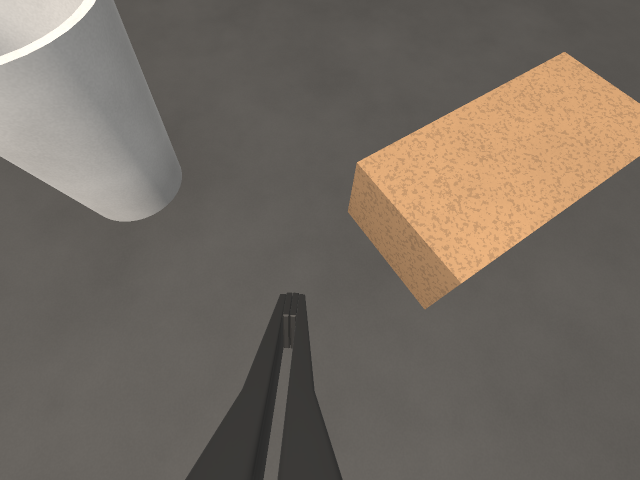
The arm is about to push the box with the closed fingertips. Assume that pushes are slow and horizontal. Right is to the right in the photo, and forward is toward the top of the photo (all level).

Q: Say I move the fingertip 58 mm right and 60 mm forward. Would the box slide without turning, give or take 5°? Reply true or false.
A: false
